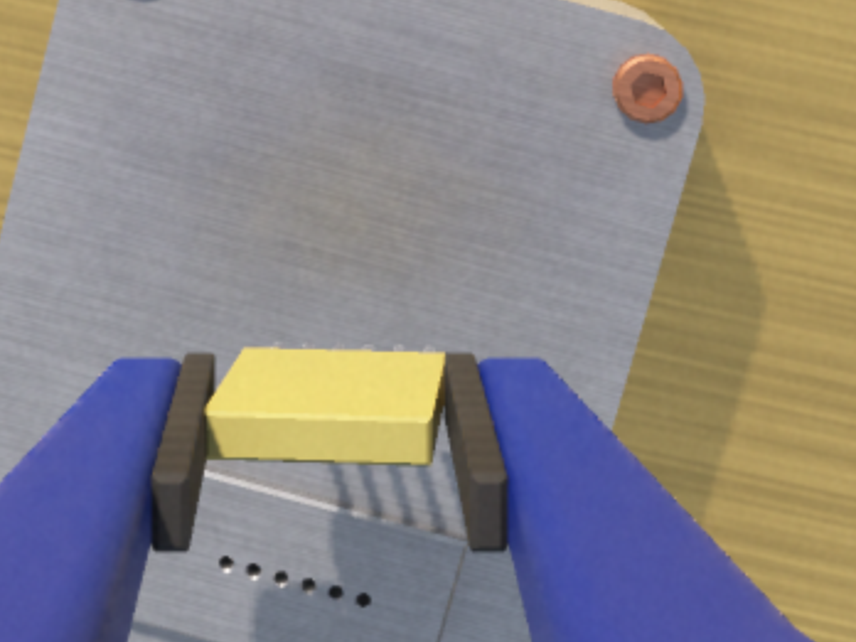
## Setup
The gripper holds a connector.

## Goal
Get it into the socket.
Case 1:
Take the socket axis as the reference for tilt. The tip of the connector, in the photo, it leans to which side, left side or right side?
right
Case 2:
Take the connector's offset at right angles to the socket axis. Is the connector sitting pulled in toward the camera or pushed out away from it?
Pulled in toward the camera, 24 mm.
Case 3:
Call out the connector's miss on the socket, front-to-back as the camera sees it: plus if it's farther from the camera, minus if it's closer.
-24 mm
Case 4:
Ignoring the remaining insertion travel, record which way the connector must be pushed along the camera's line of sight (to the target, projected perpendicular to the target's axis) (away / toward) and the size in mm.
Away, 24 mm
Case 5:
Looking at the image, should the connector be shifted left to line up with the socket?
Yes
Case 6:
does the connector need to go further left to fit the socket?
yes
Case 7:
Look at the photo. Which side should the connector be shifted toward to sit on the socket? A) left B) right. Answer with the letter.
A
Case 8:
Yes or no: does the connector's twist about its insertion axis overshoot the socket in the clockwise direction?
No
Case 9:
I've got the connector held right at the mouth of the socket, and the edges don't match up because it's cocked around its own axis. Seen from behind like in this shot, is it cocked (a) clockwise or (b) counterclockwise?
b
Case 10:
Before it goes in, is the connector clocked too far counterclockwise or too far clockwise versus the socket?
counterclockwise
